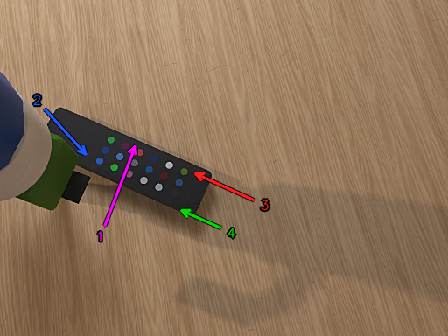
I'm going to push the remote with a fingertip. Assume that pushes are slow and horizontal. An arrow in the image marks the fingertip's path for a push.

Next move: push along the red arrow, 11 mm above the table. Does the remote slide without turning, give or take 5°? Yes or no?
Yes
